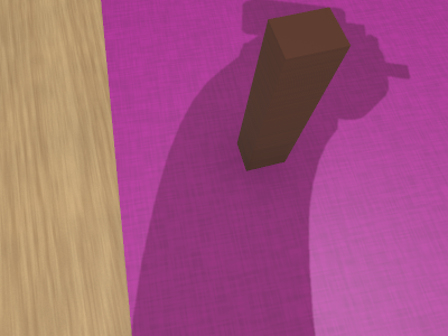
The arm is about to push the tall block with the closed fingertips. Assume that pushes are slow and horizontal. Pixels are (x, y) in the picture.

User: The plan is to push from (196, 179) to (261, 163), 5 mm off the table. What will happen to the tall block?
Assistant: It slides, and turns counterclockwise by about 40° (seen from above).
